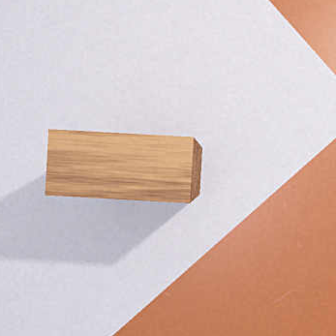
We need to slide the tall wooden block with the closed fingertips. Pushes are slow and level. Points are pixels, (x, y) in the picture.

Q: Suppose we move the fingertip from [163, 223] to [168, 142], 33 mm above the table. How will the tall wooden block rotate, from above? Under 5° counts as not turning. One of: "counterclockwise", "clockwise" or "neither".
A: counterclockwise
